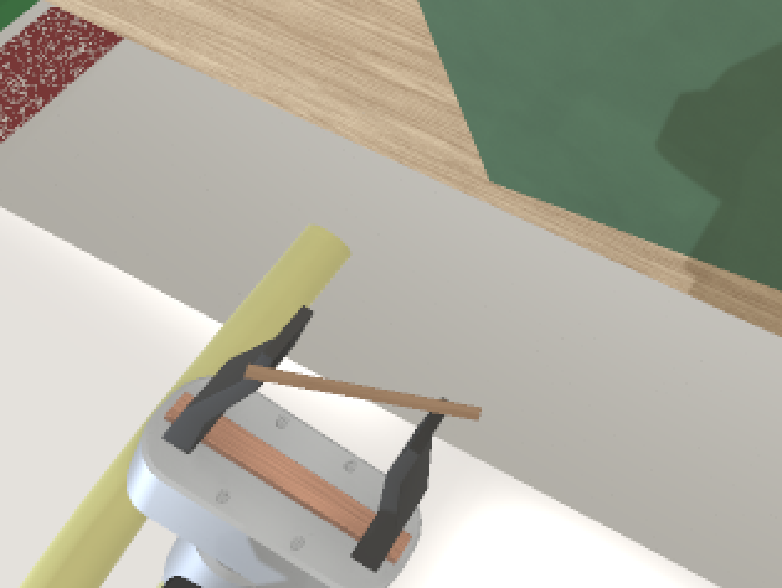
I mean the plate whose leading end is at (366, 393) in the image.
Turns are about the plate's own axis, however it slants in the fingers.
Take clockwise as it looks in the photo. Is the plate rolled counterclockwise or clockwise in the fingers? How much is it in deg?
21 degrees counterclockwise
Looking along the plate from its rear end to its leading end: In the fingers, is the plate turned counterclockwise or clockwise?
clockwise
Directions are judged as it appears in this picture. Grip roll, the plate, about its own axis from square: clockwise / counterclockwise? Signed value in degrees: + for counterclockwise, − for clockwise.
21
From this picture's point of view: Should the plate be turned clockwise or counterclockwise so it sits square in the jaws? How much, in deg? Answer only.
21 degrees clockwise
